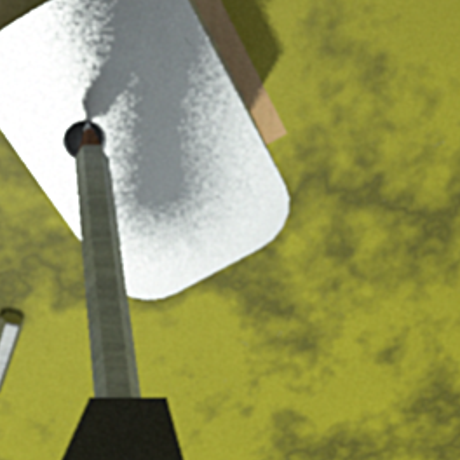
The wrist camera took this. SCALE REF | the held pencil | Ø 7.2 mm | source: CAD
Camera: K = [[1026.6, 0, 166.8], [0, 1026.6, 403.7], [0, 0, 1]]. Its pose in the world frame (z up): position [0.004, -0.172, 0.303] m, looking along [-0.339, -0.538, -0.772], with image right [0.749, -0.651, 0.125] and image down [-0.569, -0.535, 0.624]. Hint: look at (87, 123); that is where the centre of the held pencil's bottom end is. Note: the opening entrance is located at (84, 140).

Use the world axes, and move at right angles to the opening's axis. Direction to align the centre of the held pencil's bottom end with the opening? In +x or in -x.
-x
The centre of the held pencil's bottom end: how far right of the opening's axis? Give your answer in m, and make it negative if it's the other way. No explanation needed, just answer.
0.0013
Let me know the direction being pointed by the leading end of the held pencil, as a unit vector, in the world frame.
[0.06, 0.05, -1.00]
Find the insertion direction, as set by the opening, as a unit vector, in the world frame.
[0.00, 0.00, -1.00]
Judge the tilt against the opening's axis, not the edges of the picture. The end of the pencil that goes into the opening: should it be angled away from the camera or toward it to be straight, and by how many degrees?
Away from the camera, 4.2°
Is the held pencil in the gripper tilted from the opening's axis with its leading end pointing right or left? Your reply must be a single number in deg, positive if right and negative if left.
1.3
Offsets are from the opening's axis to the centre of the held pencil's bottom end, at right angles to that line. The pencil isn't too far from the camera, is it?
No, it isn't.
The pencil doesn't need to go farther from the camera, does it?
Yes, it does.
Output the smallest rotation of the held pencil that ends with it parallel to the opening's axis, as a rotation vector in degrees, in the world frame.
[-3, 4, 0]
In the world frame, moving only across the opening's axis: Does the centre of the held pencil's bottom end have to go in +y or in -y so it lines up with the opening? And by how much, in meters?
0.0027 m -y
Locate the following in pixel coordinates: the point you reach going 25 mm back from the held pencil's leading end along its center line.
(94, 184)
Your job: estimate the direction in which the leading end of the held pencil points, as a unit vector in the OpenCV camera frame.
[-0.11, -0.68, 0.72]
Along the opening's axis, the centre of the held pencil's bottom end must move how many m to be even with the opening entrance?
0.0012 m
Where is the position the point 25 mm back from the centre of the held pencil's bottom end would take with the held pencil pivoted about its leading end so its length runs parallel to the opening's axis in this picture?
(96, 176)
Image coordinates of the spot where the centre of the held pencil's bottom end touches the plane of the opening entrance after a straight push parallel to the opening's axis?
(87, 121)
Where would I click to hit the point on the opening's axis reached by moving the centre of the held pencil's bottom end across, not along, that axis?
(84, 143)
